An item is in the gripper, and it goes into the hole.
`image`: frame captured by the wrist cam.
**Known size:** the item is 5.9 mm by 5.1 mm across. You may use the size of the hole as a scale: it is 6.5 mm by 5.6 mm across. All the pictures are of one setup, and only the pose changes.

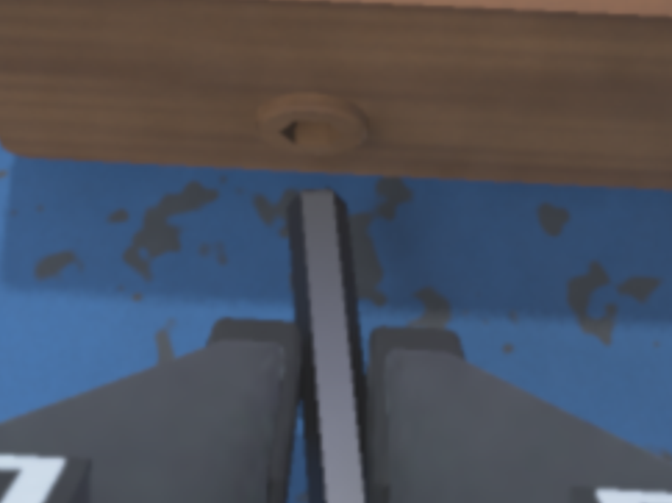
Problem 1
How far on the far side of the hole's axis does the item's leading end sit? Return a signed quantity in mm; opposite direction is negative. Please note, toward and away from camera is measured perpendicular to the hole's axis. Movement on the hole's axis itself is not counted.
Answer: 2
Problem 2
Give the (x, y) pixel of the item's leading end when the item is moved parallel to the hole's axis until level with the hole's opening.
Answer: (320, 141)

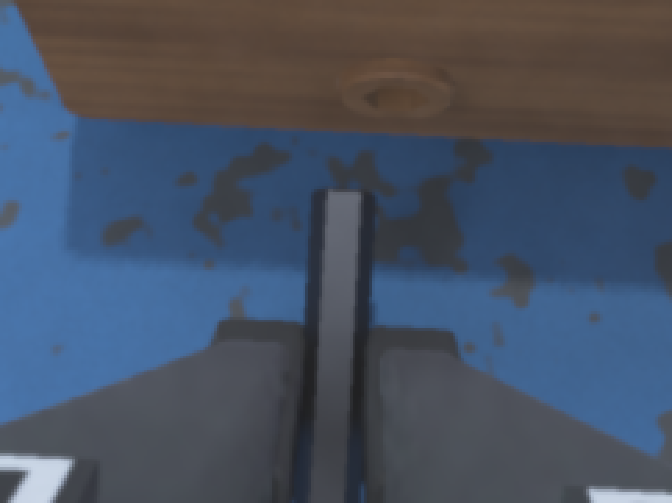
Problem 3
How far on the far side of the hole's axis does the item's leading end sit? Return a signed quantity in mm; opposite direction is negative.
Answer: 0
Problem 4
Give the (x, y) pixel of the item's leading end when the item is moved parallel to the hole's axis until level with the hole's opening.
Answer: (348, 96)

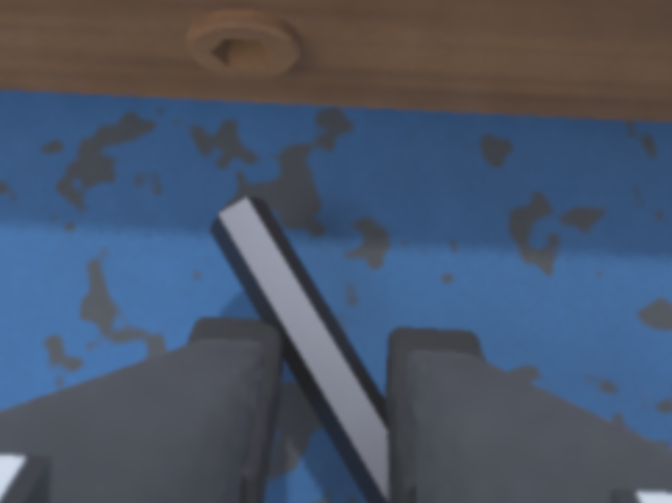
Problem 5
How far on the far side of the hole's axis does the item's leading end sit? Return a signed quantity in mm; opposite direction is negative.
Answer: 4
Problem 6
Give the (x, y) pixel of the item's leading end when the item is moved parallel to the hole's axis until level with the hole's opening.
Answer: (246, 73)

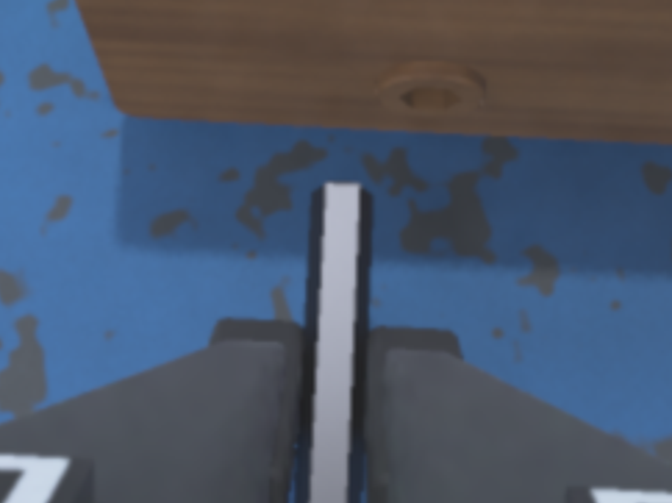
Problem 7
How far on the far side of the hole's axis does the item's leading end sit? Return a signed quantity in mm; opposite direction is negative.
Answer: -4
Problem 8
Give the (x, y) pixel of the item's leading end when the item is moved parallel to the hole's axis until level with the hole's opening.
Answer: (348, 79)

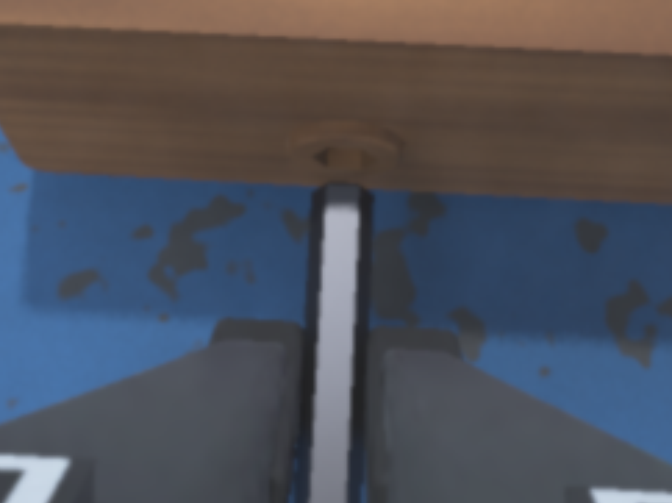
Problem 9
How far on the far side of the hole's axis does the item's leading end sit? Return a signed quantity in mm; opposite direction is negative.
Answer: 0
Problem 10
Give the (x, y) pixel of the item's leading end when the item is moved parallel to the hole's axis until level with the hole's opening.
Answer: (344, 158)

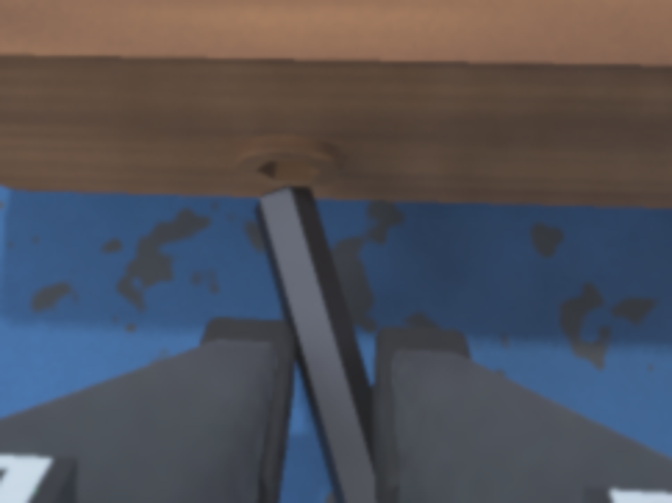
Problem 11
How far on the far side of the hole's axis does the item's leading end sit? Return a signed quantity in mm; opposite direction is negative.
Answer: -4
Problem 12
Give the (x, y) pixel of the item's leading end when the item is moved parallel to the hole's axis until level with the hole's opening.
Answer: (284, 157)

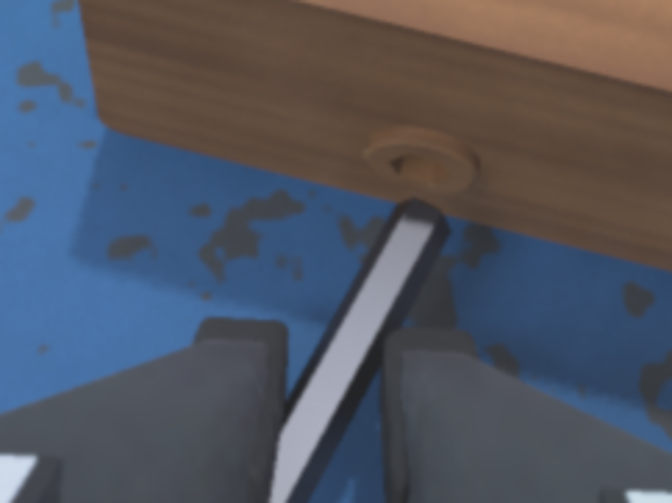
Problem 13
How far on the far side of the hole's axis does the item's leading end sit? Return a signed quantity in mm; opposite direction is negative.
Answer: 1
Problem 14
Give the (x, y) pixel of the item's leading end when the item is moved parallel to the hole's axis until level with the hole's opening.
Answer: (433, 177)

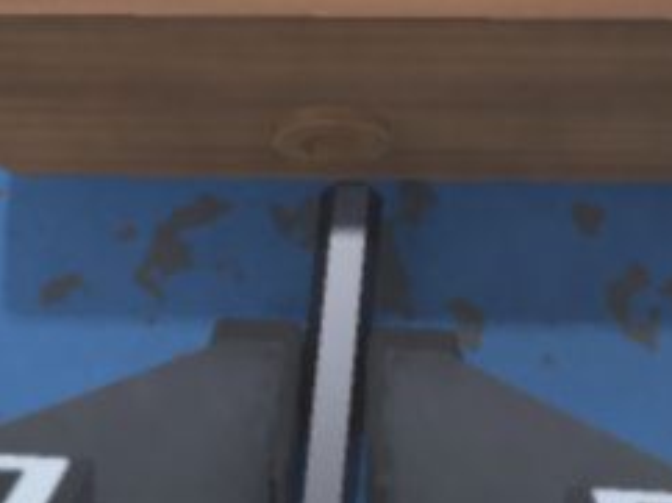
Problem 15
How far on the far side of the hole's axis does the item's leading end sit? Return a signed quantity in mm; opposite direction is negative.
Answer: 5
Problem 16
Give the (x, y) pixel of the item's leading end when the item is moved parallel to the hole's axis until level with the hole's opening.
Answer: (352, 164)
